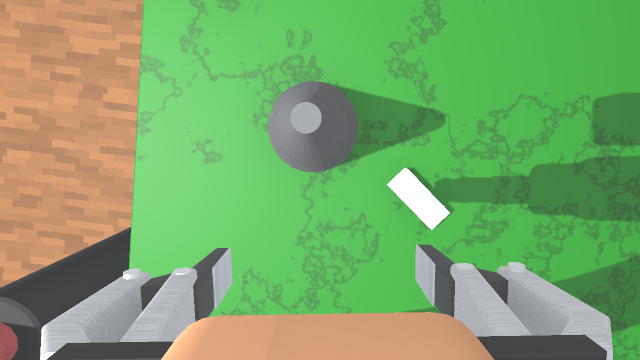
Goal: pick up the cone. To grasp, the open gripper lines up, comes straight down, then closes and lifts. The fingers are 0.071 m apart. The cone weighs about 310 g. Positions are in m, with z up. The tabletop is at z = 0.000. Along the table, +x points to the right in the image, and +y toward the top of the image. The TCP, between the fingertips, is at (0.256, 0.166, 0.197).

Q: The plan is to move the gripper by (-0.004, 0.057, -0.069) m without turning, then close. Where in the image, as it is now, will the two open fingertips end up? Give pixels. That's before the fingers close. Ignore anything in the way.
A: (253, 123) and (378, 120)

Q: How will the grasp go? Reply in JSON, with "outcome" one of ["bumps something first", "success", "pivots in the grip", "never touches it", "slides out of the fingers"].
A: {"outcome": "success"}

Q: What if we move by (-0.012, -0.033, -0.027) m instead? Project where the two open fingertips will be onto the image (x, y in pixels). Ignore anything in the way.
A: (222, 311) and (371, 308)

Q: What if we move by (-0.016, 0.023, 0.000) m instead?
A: (187, 207) and (375, 204)

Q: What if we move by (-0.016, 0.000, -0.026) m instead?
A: (211, 244) and (364, 241)

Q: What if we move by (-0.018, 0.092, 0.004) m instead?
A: (167, 10) and (375, 5)

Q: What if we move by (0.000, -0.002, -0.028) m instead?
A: (247, 246) and (399, 244)

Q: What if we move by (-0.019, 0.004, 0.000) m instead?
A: (183, 254) and (367, 251)

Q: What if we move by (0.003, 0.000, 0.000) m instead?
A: (240, 265) and (424, 262)
